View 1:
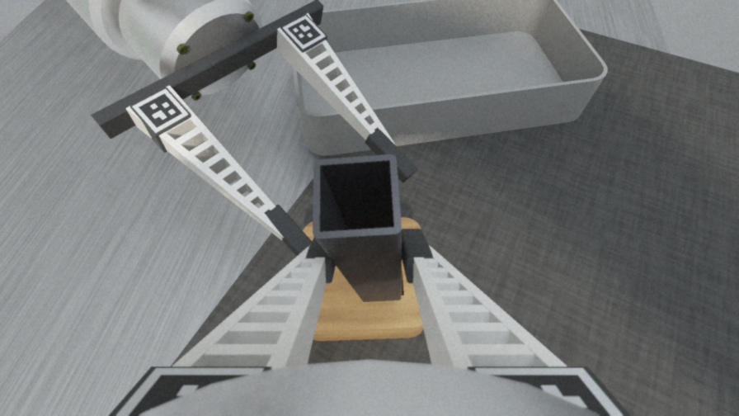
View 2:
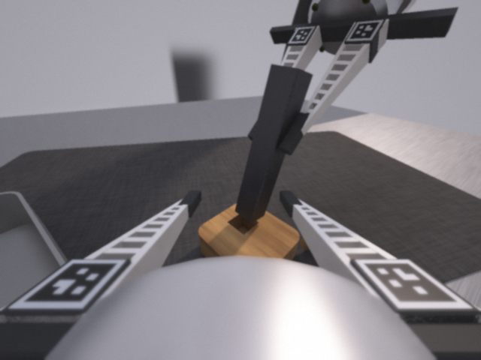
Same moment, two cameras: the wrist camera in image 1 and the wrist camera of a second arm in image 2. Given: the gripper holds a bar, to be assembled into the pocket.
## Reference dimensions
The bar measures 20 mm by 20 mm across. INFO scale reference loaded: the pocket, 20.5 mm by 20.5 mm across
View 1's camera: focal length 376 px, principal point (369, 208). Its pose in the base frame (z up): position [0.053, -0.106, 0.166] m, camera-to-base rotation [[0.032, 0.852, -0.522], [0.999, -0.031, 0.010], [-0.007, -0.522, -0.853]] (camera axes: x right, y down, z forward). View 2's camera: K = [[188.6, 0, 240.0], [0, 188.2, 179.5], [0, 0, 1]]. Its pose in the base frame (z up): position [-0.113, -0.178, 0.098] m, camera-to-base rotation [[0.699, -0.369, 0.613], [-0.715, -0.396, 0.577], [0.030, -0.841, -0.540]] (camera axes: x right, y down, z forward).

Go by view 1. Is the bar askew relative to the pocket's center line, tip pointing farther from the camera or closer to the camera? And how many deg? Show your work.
If it were straight, the bar would be seen about 20° from end-on
It's seen about 10° from end-on
Its back end leans 20 - 10 = 10° closer to the camera, so its tip points farther from the camera
Final answer: Farther, 10°
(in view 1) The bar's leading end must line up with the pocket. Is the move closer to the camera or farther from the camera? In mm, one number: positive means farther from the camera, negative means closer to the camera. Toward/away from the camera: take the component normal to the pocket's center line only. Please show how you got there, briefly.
View 1: tip at (380, 281), pocket at (383, 277)
View 2: tip at (249, 213), pocket at (243, 222)
Let g be the gap along the axis, d the offset away from view 1's camera, and s the offset to the right in view 1
s ≈ -1.6 mm
In view 1 it looks -2.0 mm out along the axis: 0.36 g + 0.93 d + 0.01 s = -2.0
In view 2 it looks 8.3 mm out along the axis: 0.7 g - 0.48 d + 0.53 s = 8.3
Solving: g = 9.2 mm, d = -5.7 mm
Final answer: 5.7
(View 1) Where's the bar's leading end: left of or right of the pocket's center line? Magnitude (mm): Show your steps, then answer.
Tip at (380, 281), pocket at (383, 277)
Gap along the axis ≈ 9.2 mm
Pushed straight in, it lands at (380, 287)
Its miss has a component of 2.9 px left
Scale that way ≈ 1.87 px/mm
Offset = 2.9 / 1.87 = 1.6 mm
Final answer: Left, 1.6 mm
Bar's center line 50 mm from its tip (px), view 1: (374, 258)
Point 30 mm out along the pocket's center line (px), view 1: (385, 254)
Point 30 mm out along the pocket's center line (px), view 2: (244, 195)
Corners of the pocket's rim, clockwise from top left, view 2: (227, 222), (242, 211), (259, 222), (243, 234)
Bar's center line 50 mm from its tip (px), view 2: (264, 162)
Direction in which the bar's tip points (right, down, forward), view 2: [-0.21, 0.86, 0.47]
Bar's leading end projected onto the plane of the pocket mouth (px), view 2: (249, 220)
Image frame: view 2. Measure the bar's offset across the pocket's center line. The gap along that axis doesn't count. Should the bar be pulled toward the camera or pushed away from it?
pulled
